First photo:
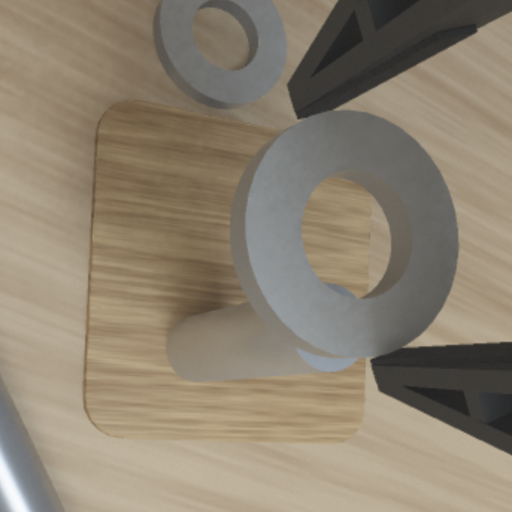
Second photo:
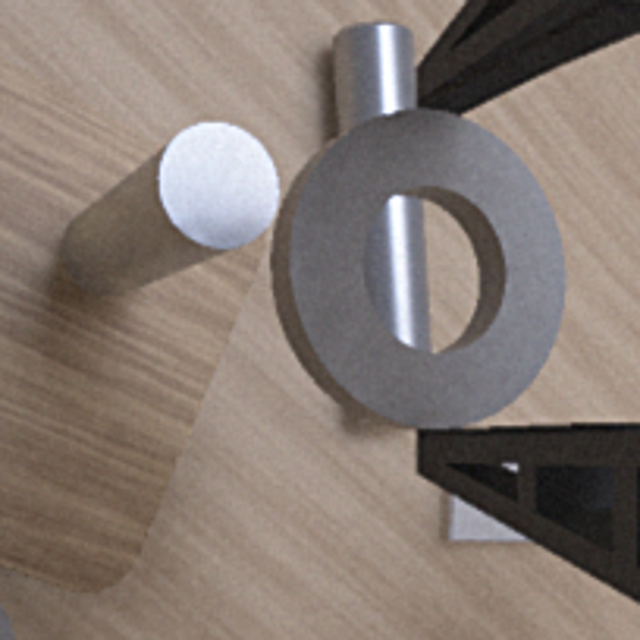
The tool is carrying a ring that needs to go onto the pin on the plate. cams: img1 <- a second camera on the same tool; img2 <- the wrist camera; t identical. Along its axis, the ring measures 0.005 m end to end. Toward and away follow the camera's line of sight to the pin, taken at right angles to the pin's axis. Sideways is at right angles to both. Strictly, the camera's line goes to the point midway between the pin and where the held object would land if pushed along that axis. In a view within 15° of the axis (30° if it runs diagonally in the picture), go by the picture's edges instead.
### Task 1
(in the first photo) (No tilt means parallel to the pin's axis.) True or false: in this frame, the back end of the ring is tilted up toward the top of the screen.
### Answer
False

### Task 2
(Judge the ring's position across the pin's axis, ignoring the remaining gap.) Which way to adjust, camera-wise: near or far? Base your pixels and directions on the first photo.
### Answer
Far.

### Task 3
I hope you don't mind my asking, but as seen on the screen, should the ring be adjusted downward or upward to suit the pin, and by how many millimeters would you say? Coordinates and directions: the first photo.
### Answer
Downward, 13 mm

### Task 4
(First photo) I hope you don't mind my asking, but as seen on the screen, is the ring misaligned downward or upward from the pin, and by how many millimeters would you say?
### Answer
Upward, 13 mm
